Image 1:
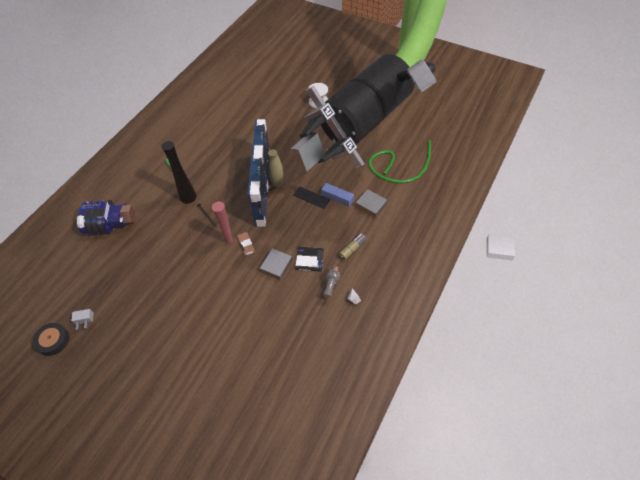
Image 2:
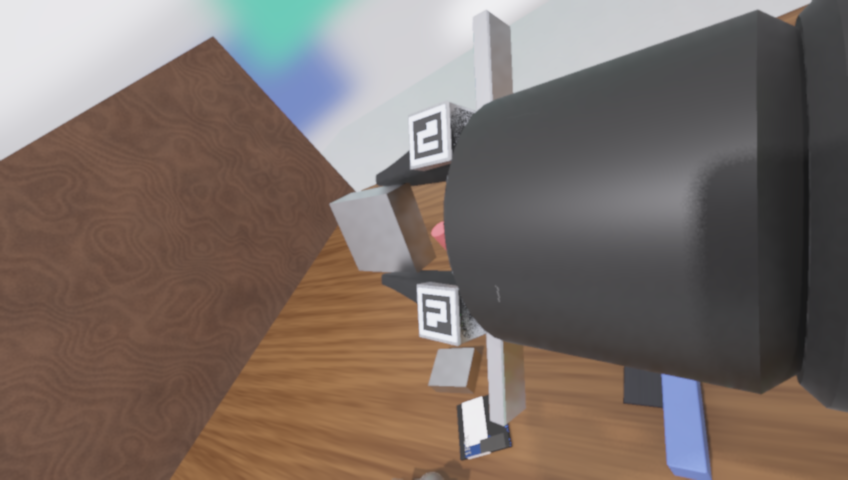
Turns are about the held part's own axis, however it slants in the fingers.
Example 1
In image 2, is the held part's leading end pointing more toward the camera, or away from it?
Away
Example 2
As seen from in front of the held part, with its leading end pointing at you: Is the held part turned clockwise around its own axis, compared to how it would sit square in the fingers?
Yes
